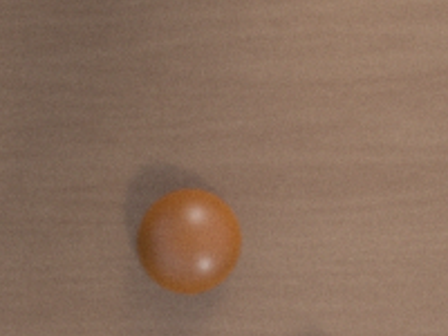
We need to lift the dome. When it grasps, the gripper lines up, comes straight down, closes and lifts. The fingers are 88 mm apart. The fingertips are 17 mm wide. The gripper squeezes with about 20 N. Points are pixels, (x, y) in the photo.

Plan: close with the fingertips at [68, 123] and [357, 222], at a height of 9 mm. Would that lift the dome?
No.
